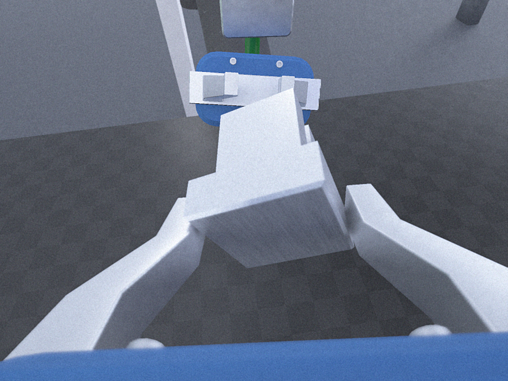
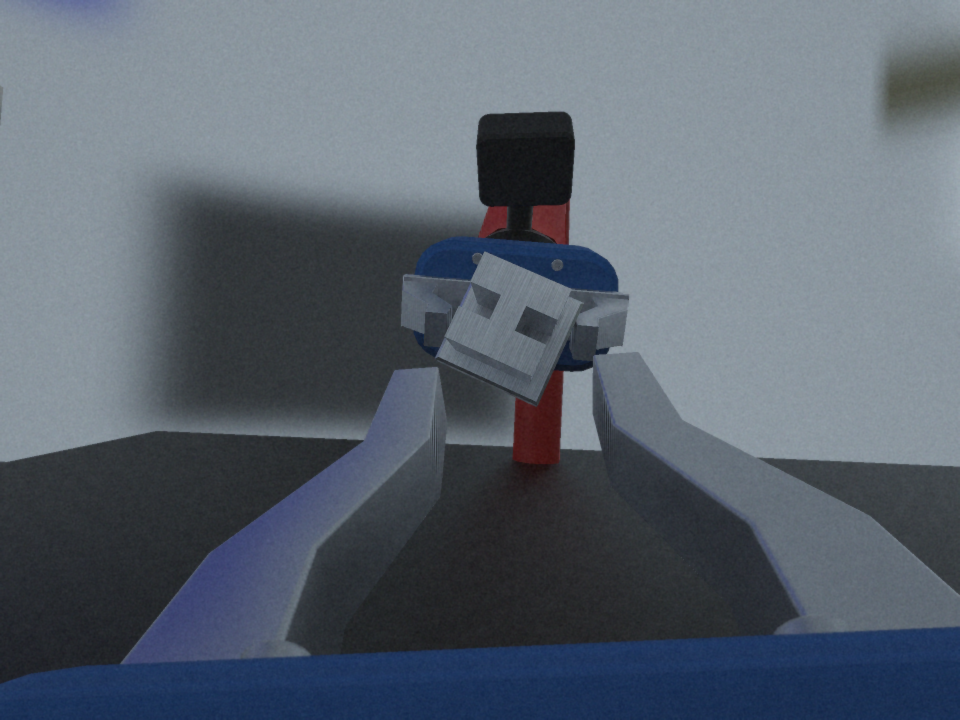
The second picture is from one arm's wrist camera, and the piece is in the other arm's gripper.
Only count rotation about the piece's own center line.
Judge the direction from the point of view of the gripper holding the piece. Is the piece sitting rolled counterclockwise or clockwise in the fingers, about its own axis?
Counterclockwise

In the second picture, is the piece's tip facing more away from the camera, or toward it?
Toward

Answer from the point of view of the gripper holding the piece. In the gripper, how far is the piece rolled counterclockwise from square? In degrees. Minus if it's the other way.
19

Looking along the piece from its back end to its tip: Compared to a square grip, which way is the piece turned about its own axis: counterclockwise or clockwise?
Counterclockwise

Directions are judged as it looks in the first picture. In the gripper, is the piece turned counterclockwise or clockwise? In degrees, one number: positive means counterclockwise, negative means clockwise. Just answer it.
19
